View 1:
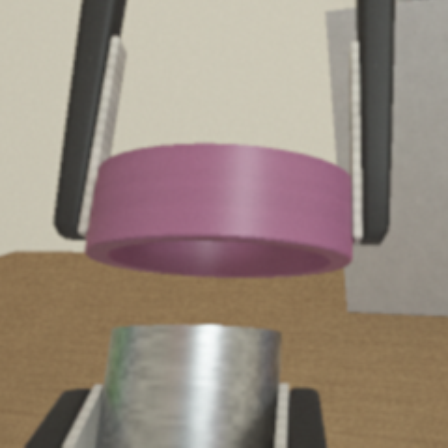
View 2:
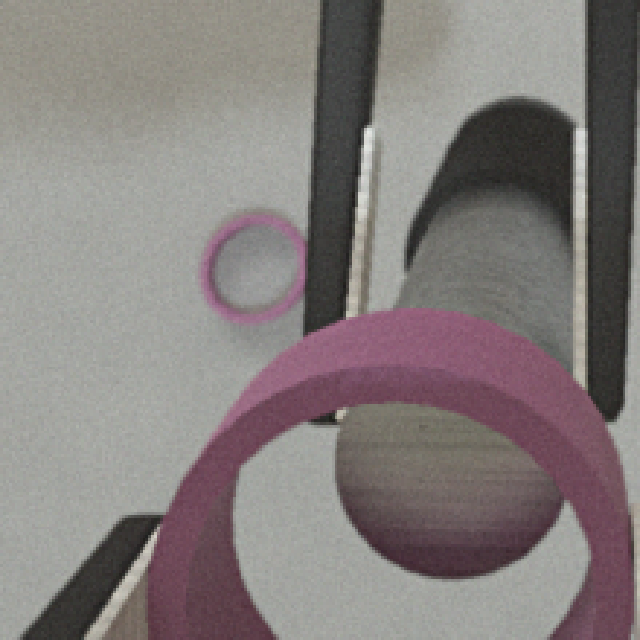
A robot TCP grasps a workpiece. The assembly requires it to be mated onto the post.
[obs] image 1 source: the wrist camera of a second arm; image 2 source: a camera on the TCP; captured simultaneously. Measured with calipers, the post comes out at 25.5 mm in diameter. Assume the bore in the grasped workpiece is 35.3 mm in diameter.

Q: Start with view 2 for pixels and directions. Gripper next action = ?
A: It's lined up and straight, so push it straight on.
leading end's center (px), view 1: (220, 260)
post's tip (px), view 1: (197, 331)
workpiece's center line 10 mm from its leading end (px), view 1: (225, 196)
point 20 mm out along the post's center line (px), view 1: (209, 197)
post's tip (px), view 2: (453, 463)
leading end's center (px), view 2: (414, 519)
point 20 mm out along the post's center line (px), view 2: (427, 582)
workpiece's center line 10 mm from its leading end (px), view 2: (396, 584)
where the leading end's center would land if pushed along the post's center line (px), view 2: (428, 464)
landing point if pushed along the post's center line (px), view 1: (215, 331)
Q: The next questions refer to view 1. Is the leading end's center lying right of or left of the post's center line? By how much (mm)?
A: right, 2.7 mm
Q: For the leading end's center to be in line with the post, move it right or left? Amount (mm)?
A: left, 2.7 mm
